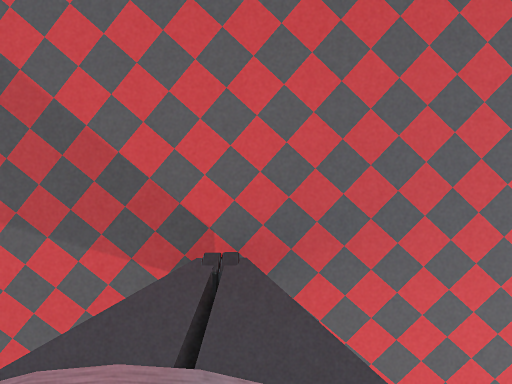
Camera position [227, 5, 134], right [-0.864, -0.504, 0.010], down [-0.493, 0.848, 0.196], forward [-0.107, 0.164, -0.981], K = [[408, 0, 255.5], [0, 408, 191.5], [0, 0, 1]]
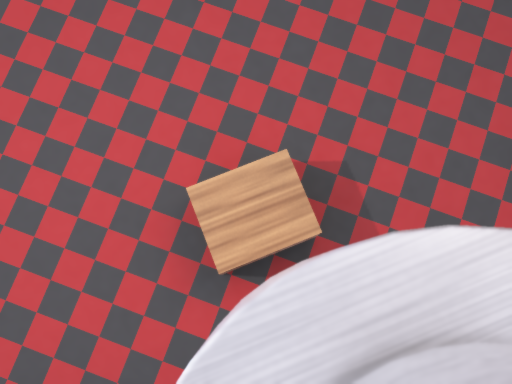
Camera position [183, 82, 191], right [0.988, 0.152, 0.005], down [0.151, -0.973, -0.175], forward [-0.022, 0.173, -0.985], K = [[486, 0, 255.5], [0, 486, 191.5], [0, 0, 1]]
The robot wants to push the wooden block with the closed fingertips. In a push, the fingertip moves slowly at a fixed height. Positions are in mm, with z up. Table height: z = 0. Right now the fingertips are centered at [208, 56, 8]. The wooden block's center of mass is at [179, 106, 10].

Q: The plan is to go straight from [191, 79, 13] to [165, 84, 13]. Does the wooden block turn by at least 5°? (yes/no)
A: yes
